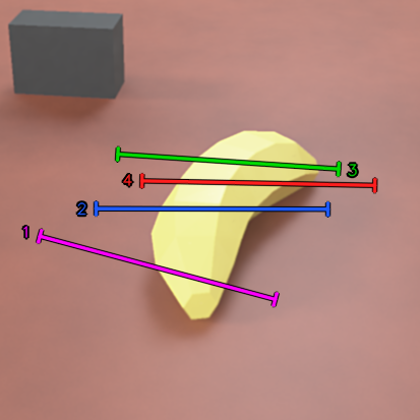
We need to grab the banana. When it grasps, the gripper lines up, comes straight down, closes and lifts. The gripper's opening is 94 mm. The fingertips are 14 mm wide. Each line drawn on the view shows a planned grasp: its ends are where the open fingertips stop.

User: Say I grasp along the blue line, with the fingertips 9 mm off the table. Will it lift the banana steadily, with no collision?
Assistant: Yes
